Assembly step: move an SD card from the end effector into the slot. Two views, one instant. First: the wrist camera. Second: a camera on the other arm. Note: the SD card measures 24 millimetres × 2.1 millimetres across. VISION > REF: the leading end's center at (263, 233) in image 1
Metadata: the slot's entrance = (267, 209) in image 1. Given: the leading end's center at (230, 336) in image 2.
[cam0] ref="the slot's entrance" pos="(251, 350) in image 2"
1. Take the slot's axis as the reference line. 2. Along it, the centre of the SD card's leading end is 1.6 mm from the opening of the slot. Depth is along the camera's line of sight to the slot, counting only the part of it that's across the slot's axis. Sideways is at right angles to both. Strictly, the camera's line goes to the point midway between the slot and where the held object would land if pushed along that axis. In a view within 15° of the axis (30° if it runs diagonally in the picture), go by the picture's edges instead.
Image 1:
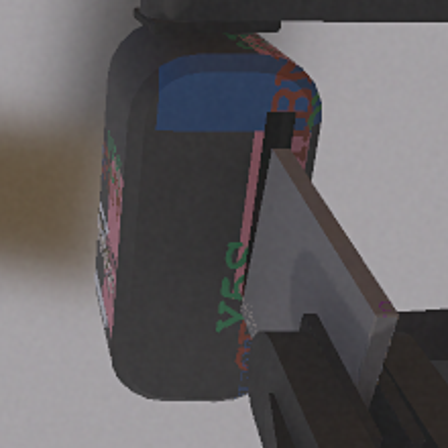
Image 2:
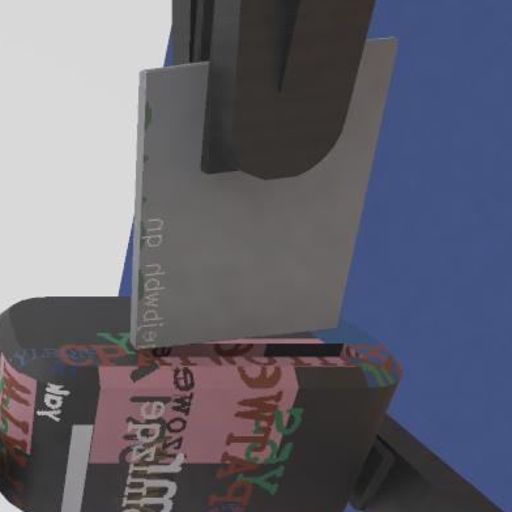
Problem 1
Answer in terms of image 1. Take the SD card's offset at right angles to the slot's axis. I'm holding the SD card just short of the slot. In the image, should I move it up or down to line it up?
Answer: up
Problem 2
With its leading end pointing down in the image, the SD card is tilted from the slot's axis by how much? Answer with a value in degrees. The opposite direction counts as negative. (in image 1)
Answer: -7
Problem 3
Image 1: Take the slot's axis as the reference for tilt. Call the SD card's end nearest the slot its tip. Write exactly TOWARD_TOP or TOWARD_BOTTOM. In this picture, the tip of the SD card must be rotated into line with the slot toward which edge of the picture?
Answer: TOWARD_BOTTOM
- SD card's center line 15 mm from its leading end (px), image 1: (300, 306)
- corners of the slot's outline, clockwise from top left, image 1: (266, 111), (296, 112), (267, 297), (240, 297)
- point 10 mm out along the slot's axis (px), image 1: (292, 244)
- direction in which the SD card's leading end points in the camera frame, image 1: [-0.01, -0.51, 0.86]
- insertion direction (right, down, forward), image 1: [0.00, -0.40, 0.92]
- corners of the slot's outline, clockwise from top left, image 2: (143, 343), (344, 343), (364, 357), (154, 357)
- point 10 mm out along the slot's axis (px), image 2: (272, 275)
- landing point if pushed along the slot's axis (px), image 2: (227, 347)
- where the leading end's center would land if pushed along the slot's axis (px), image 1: (259, 228)
